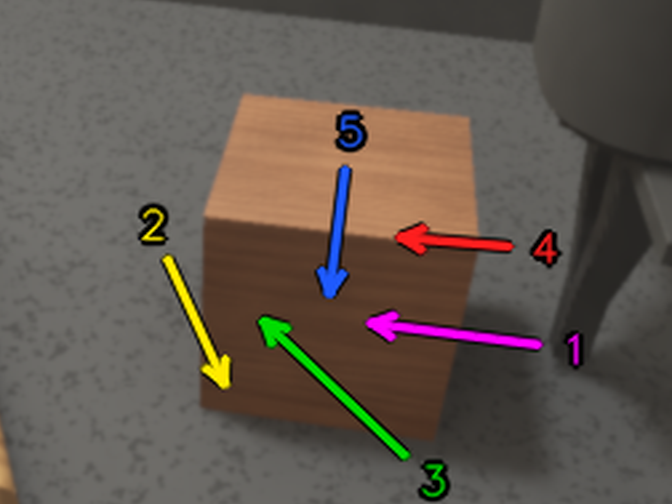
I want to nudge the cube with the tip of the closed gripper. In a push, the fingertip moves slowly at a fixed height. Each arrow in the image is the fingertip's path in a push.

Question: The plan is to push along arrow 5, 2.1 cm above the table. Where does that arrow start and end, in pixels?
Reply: From [345, 169] to [329, 293]

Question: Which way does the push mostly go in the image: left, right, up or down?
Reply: down

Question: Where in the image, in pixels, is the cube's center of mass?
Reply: [335, 261]

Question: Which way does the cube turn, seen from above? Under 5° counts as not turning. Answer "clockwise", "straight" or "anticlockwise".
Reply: straight
